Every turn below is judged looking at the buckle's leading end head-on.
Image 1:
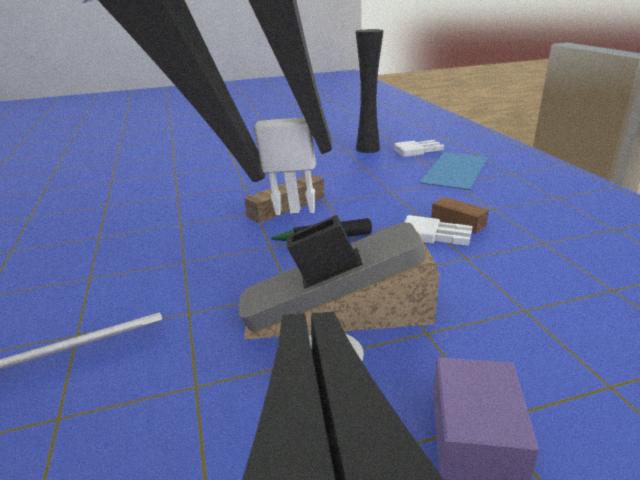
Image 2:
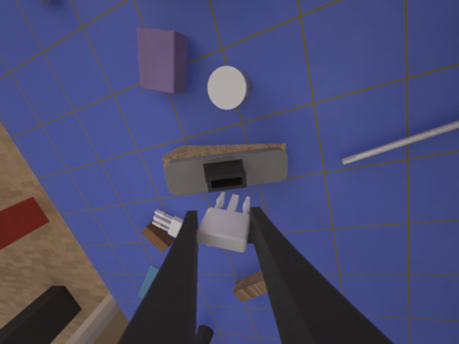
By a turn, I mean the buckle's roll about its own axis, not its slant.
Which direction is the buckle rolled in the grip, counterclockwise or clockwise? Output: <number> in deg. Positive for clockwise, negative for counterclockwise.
-5.2
